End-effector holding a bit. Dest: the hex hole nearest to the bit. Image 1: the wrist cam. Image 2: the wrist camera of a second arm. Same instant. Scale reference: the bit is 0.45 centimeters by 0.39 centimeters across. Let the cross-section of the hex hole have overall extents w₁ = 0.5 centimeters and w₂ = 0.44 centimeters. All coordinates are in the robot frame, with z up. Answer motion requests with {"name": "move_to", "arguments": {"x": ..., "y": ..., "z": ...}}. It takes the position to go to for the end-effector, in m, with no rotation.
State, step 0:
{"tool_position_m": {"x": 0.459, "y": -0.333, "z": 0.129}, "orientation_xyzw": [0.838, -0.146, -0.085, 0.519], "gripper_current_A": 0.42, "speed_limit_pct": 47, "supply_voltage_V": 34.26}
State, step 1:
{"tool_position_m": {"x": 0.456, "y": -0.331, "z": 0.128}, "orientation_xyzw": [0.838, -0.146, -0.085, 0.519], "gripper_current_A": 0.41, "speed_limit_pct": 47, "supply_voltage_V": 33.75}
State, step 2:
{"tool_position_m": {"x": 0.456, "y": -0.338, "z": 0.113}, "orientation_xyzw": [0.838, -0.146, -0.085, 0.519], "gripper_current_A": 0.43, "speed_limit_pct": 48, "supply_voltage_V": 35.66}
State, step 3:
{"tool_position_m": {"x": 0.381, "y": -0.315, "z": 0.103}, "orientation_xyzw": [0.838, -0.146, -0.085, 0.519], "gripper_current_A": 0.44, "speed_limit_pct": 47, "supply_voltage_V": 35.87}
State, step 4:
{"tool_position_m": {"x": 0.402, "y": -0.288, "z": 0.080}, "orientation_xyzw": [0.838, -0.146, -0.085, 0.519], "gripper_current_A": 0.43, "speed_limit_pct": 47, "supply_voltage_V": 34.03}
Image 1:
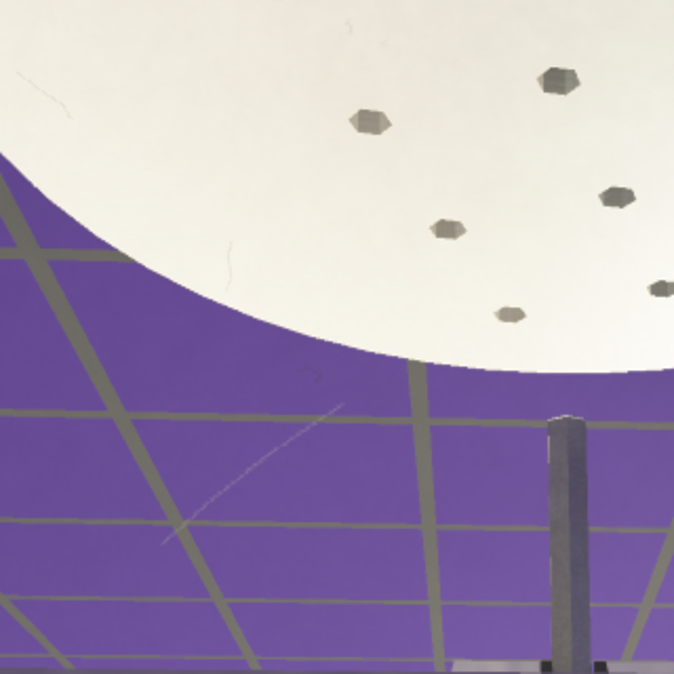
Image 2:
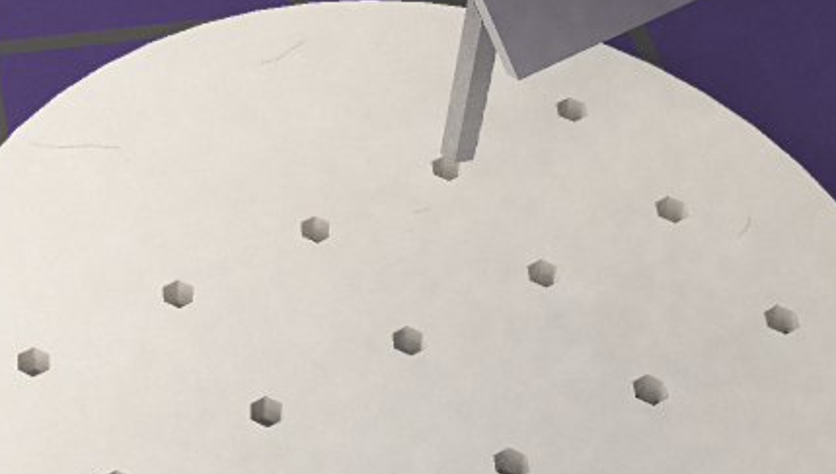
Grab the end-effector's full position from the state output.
{"x": 0.402, "y": -0.288, "z": 0.080}
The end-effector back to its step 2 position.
{"name": "move_to", "arguments": {"x": 0.456, "y": -0.338, "z": 0.113}}
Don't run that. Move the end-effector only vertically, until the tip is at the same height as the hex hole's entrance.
{"name": "move_to", "arguments": {"x": 0.402, "y": -0.288, "z": 0.040}}
